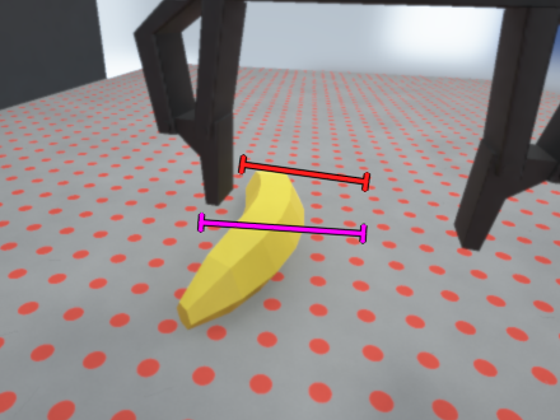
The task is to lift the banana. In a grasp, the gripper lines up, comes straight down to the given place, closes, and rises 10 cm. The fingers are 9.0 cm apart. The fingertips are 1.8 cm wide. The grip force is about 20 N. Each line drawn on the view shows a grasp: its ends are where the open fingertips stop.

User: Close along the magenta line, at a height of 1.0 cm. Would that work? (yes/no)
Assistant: yes
